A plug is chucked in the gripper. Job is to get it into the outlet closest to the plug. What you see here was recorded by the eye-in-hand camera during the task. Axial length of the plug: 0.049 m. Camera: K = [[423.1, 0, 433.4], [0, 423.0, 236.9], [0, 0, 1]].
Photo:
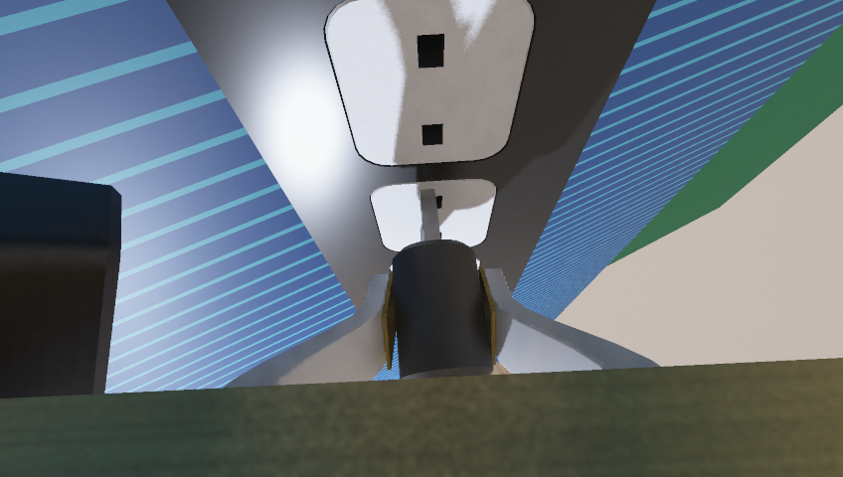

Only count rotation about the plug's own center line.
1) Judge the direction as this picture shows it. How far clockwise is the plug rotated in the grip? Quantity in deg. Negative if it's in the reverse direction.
3
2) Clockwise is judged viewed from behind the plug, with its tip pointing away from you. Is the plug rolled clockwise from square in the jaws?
Yes
